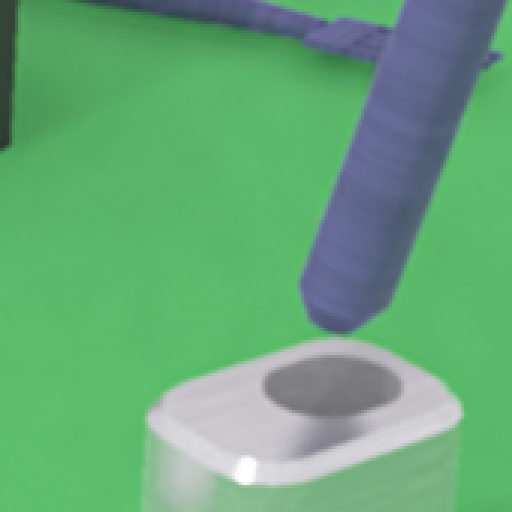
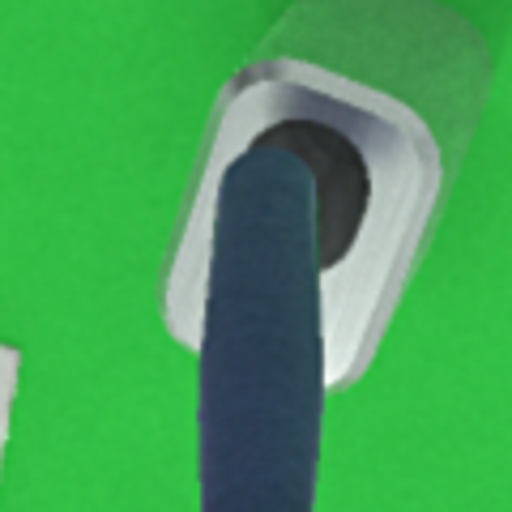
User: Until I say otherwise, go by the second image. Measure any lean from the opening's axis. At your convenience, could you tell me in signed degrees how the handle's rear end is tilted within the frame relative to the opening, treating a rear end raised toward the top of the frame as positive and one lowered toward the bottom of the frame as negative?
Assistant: +6°
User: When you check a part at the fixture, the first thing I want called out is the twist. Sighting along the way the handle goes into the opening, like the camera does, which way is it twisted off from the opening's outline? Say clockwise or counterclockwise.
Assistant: counterclockwise
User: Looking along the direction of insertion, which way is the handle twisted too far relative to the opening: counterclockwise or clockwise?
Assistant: counterclockwise
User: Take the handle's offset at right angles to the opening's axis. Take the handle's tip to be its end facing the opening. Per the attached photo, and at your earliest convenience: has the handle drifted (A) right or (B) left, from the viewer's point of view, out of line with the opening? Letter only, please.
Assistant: B
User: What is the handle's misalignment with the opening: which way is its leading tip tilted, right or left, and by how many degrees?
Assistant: Left, 14 degrees
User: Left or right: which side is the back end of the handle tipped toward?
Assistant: Right
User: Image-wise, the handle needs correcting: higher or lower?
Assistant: Lower
